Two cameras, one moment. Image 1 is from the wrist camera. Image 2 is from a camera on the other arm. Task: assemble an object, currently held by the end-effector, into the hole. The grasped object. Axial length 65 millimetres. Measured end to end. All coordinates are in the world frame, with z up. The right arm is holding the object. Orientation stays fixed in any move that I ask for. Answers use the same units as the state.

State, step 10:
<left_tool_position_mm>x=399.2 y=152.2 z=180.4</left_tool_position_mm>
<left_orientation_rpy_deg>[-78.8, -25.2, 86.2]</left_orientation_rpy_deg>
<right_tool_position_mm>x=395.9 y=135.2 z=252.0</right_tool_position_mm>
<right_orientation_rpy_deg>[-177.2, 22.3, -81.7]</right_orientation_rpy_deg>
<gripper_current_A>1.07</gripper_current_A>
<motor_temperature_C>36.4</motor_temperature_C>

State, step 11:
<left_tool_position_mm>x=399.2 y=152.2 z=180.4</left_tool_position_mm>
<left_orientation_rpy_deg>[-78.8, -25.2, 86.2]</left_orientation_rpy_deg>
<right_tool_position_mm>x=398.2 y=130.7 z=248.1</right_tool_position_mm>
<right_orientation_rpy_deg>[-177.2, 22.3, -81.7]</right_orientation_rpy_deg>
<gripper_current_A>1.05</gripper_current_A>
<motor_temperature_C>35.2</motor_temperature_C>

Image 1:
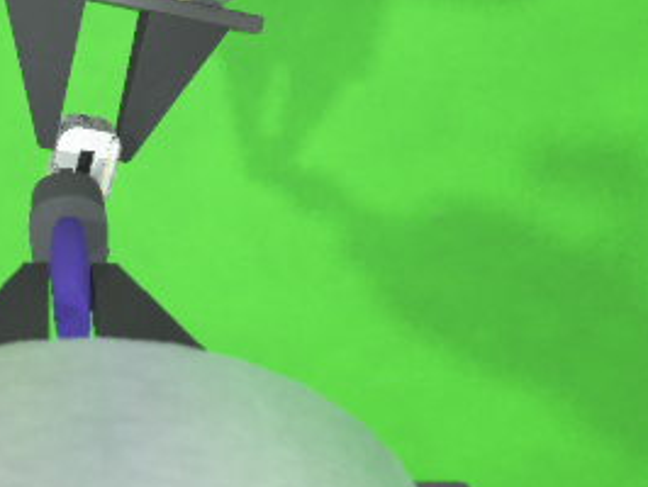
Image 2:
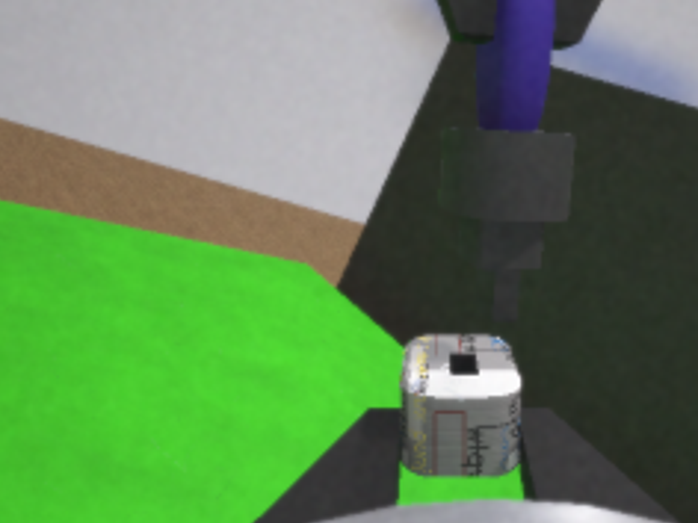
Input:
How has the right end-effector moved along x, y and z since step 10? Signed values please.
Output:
x=2.3 y=-4.5 z=-3.9
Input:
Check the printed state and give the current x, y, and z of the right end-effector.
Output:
x=398.2 y=130.7 z=248.1
